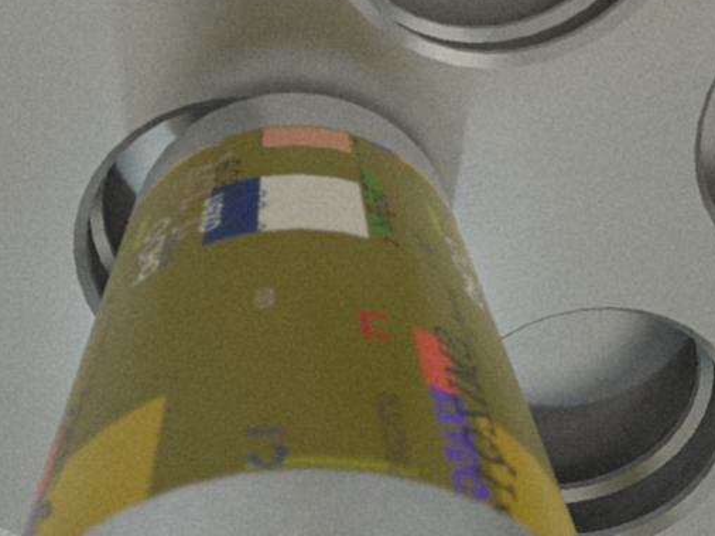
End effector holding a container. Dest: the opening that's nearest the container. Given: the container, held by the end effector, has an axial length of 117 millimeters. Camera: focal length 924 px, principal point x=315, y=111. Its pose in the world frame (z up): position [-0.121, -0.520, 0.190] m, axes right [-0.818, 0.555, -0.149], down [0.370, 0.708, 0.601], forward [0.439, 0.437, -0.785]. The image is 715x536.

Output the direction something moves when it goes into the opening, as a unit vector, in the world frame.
[0.28, 0.13, -0.95]
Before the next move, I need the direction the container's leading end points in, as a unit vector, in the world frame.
[0.31, 0.15, -0.94]
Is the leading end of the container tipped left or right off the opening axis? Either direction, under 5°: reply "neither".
neither
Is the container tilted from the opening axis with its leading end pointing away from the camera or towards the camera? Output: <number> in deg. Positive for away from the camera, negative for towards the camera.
1.9
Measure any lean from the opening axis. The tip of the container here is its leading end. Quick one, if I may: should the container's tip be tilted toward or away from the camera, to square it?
Toward
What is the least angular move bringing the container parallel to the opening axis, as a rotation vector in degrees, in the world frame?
[-1, 2, 0]
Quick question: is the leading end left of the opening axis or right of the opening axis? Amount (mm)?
8.5 mm right
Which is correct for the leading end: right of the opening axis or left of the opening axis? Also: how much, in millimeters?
8.5 mm right
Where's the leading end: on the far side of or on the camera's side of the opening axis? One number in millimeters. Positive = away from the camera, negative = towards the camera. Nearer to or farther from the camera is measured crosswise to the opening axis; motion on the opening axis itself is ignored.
-5.7
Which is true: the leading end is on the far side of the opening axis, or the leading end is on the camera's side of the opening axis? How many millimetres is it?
5.7 mm to the camera's side
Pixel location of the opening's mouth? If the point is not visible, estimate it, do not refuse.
x=245, y=256
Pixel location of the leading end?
x=292, y=239
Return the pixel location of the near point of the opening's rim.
x=252, y=108
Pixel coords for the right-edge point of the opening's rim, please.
x=405, y=264
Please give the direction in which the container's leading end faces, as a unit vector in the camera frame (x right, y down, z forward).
[-0.03, -0.35, 0.94]
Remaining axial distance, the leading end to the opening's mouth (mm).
2.5 mm
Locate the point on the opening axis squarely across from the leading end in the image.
x=245, y=264
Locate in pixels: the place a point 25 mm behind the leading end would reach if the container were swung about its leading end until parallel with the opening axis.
x=291, y=318
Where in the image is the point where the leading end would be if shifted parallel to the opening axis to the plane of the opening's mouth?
x=292, y=232
